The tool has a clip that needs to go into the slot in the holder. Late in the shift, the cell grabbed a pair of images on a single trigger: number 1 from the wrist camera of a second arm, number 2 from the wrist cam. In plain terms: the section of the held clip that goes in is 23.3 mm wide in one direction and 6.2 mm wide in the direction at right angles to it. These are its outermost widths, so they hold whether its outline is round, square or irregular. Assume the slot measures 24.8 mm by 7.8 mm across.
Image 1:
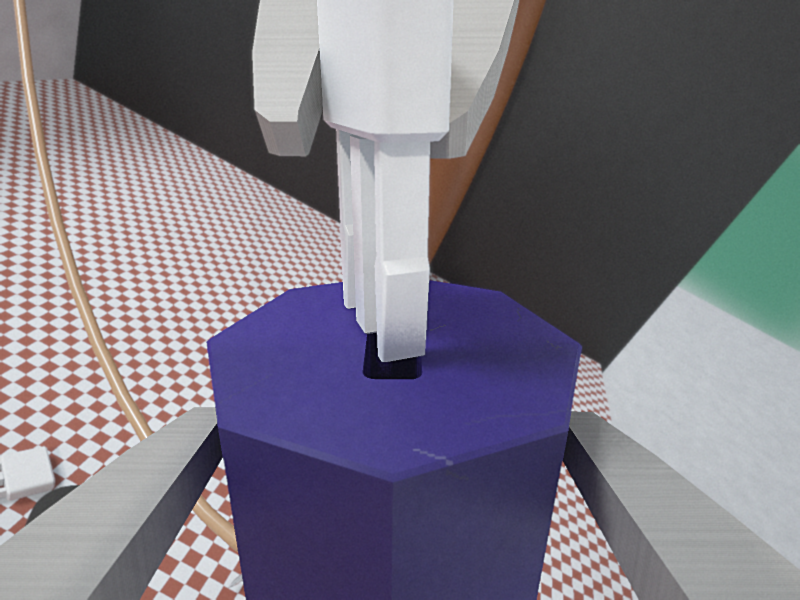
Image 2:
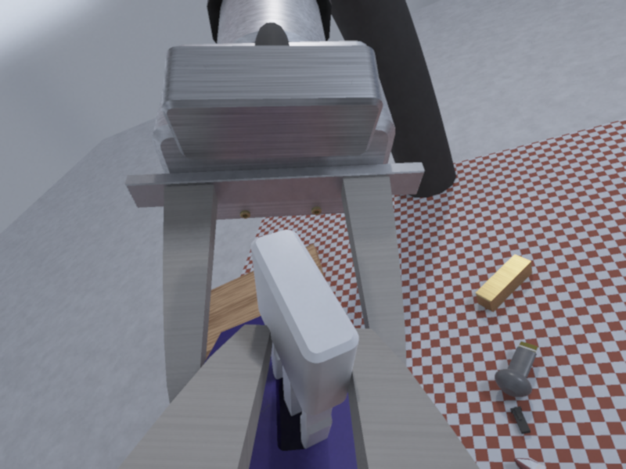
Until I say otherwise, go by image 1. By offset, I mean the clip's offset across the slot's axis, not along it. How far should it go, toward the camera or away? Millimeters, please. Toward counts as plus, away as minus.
+1.6 mm
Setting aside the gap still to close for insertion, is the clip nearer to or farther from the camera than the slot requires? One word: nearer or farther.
farther
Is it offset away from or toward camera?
Away
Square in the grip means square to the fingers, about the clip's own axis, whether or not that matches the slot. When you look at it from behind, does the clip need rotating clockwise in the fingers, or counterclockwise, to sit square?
clockwise
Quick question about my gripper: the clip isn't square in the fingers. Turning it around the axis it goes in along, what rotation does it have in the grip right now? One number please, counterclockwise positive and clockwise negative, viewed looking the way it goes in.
26.3°
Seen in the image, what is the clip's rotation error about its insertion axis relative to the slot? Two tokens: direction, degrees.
anticlockwise 19.8
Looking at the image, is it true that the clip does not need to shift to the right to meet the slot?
No
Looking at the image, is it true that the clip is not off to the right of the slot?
Yes
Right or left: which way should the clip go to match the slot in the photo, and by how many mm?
Right, 1.9 mm
